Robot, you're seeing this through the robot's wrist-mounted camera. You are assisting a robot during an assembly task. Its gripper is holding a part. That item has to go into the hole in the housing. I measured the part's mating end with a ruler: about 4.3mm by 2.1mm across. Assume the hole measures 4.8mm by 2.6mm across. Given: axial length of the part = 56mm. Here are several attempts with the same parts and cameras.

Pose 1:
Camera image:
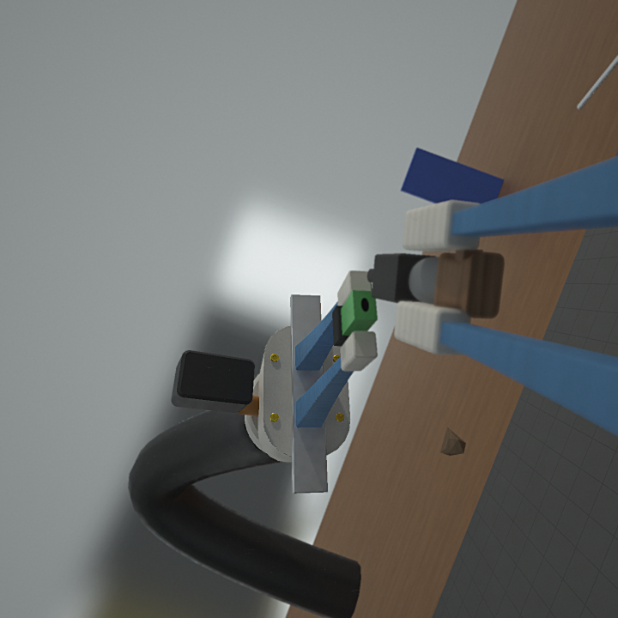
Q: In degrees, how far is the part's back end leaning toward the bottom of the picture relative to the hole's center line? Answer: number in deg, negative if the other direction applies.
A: 27
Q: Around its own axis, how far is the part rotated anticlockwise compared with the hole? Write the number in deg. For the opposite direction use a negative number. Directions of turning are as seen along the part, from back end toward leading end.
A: 0
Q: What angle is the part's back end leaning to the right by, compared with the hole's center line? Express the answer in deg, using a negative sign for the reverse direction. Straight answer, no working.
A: 6
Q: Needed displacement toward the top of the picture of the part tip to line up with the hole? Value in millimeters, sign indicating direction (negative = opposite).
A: -8.9
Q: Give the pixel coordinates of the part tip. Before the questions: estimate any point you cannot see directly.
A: (370, 275)

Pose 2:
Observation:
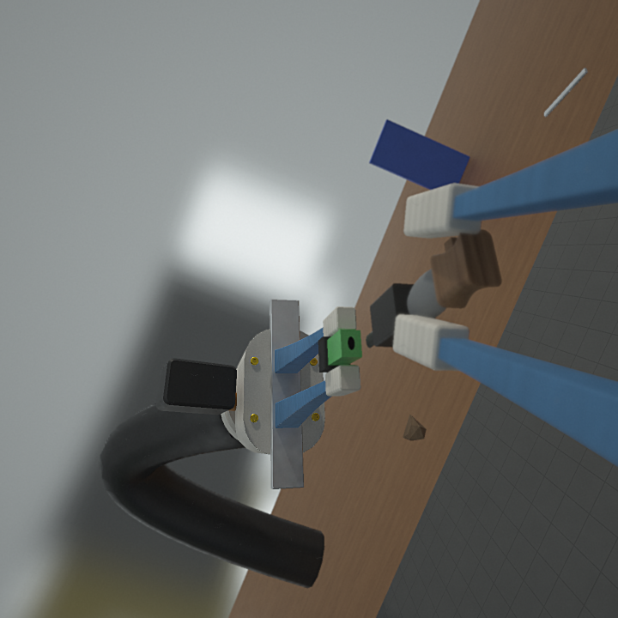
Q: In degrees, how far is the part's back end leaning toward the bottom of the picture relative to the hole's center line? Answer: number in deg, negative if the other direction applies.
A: -4
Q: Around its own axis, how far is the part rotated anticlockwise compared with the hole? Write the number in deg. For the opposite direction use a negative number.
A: 0
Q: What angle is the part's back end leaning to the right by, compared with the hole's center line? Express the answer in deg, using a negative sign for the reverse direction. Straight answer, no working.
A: 1
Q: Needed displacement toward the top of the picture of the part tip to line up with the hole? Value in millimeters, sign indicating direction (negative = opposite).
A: 2.8
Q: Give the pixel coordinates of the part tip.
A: (368, 341)

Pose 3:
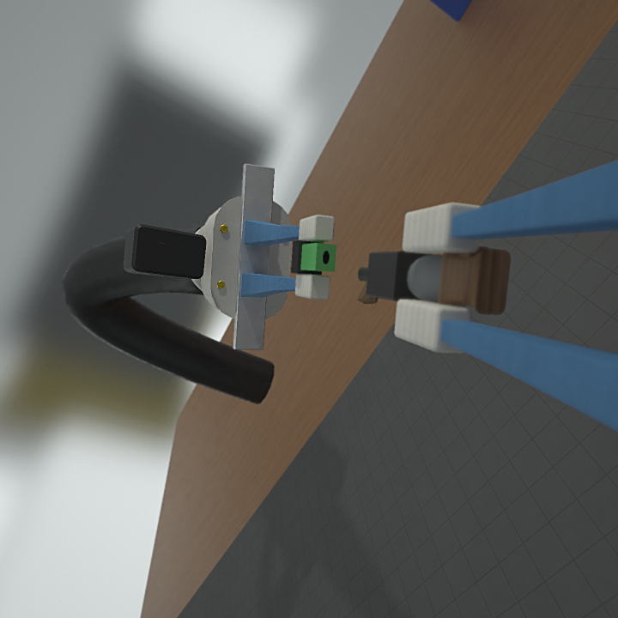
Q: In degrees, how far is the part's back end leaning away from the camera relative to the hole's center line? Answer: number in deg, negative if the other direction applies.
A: 0
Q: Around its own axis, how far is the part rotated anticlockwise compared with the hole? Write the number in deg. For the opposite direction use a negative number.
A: 0
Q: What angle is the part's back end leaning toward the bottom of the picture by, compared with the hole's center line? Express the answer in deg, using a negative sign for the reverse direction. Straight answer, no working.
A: 0
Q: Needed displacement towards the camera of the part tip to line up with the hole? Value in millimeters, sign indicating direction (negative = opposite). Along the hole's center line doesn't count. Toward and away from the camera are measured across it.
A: 4.0
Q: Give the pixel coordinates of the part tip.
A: (360, 274)

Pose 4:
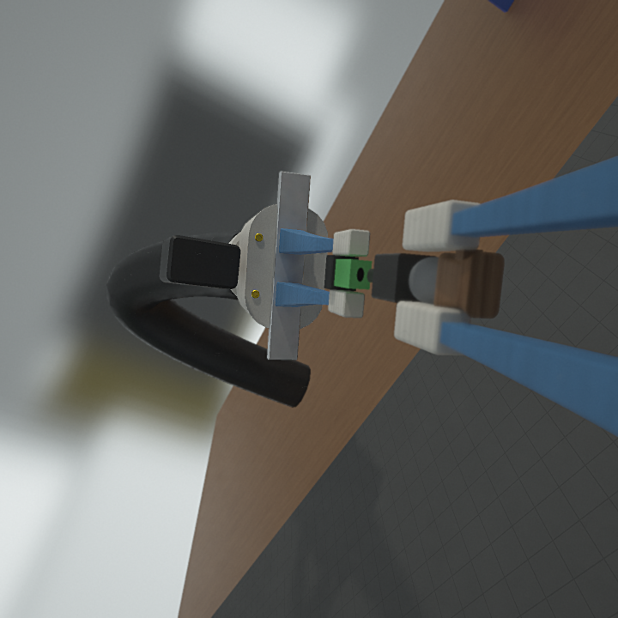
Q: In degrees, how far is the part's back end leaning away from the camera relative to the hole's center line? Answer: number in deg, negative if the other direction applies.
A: 0
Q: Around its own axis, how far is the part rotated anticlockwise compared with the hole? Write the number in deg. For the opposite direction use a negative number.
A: 0
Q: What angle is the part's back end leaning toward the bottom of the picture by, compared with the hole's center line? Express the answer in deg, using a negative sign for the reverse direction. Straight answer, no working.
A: 0
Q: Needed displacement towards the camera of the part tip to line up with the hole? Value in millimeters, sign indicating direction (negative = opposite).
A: 0.0
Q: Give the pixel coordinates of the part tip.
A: (370, 275)

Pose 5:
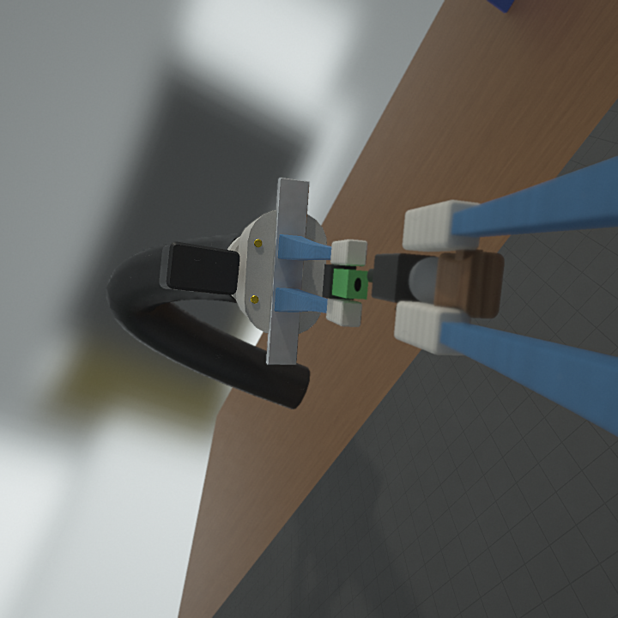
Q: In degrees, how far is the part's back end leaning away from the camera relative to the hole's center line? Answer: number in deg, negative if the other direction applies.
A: 0
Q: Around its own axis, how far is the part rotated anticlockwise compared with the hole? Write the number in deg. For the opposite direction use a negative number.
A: 0
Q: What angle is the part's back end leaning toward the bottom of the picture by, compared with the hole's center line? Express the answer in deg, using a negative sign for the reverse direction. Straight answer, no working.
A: 0
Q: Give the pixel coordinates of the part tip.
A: (370, 275)

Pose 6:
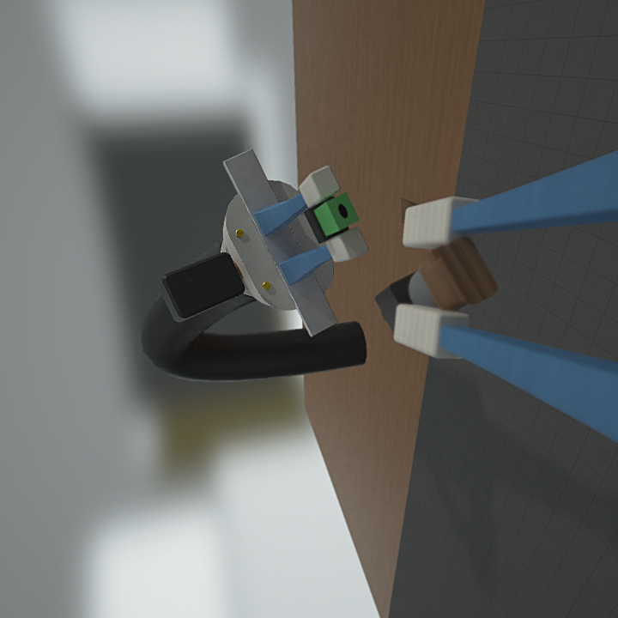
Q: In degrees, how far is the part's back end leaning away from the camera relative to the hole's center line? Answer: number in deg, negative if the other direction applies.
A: -5
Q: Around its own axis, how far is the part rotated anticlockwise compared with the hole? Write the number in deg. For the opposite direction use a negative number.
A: -1
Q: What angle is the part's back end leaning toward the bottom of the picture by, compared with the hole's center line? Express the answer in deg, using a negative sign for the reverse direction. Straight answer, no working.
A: -14
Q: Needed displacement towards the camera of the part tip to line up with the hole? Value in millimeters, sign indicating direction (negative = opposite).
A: 8.6
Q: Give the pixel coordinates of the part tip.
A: (385, 316)

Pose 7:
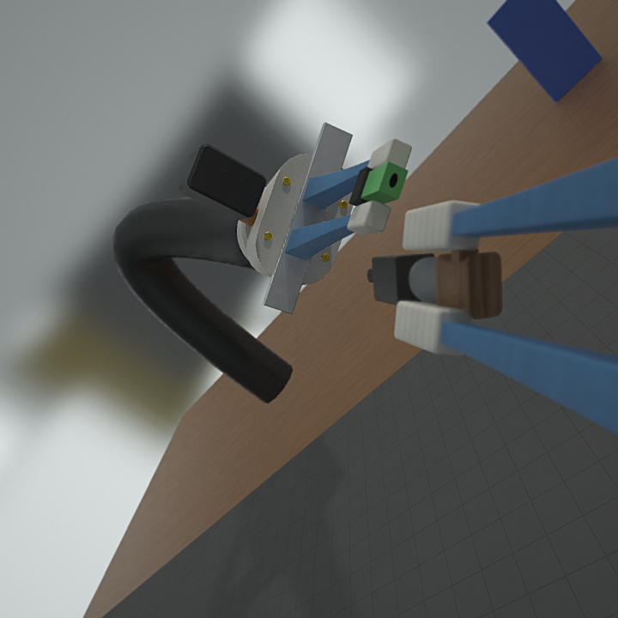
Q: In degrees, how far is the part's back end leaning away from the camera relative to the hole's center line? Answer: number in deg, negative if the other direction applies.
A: 1
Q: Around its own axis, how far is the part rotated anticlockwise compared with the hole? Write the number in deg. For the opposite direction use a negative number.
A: 24
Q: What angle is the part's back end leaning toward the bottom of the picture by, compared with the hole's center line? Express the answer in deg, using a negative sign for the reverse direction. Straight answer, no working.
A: 1
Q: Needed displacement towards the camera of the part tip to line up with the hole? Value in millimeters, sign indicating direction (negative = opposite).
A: -14.3
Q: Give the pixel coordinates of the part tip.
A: (370, 275)
